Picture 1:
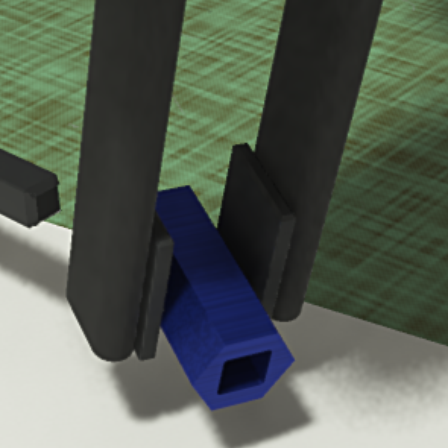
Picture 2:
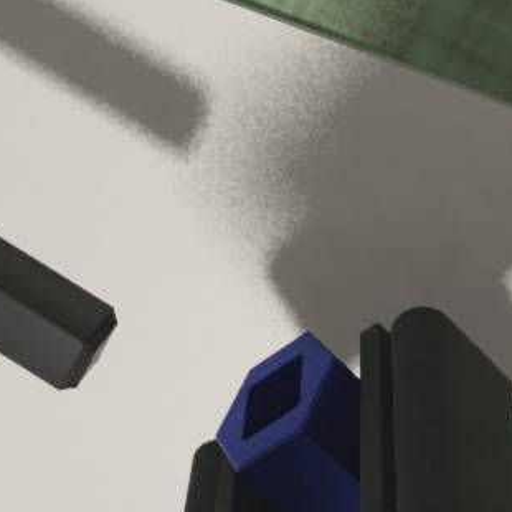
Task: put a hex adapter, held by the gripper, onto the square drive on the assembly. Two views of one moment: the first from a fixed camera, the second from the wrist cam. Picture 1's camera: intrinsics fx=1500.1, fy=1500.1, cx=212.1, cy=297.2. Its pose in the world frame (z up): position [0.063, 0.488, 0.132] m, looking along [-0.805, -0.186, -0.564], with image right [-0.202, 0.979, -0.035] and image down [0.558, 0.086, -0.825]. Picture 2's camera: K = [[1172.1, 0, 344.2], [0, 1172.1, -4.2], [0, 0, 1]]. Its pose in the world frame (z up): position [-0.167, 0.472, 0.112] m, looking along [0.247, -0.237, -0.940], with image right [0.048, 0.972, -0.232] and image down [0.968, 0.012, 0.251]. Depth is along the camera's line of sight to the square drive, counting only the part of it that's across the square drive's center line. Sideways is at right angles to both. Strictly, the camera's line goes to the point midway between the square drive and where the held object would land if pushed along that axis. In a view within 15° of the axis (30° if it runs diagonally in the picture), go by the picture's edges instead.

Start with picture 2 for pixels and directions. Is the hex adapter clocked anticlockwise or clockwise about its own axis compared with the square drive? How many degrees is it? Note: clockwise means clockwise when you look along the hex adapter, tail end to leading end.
clockwise, 1°
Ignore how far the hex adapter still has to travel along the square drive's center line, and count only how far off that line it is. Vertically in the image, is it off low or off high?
High
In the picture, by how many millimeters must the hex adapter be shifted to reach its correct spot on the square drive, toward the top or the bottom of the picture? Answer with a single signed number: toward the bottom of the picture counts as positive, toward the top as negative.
+4.9 mm
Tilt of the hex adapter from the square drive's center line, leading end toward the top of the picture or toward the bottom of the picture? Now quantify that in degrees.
up, 8°
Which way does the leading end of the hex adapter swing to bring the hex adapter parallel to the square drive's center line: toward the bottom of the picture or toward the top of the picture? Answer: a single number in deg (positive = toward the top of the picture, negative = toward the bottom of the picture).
-8
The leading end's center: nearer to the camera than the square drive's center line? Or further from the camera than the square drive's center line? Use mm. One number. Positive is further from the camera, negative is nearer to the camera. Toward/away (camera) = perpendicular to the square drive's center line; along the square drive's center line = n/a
-4.0
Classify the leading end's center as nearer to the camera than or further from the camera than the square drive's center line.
nearer
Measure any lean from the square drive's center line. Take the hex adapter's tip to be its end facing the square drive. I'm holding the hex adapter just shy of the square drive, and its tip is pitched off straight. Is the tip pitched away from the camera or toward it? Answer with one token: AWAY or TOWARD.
TOWARD
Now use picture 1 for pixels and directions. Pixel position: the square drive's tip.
[47, 203]
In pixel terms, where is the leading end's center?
[158, 222]
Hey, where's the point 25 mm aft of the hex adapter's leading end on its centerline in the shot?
[233, 353]
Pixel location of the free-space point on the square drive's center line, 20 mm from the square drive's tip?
[149, 252]
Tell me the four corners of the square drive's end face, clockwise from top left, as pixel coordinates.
[32, 195], [59, 180], [63, 212], [36, 227]
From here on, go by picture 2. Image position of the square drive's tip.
[97, 355]
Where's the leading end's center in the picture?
[273, 396]
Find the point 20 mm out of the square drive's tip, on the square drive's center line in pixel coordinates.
[284, 472]
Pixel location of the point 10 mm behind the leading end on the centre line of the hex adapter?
[345, 462]
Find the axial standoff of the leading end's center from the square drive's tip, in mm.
15.6 mm
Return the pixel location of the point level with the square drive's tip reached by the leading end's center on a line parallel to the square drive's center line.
[124, 304]
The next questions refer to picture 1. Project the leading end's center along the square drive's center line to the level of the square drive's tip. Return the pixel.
[80, 186]
